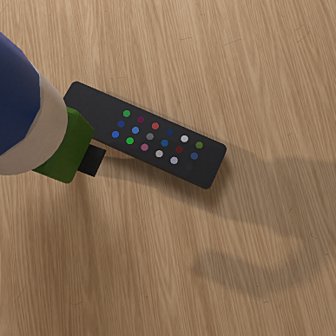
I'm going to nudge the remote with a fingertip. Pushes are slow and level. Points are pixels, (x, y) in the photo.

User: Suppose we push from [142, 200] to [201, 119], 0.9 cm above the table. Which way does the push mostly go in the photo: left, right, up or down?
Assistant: up

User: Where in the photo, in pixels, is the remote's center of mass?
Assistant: [140, 134]

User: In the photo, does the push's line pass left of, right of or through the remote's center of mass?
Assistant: Right of it

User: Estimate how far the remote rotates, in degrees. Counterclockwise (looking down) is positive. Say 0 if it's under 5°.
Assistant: 40
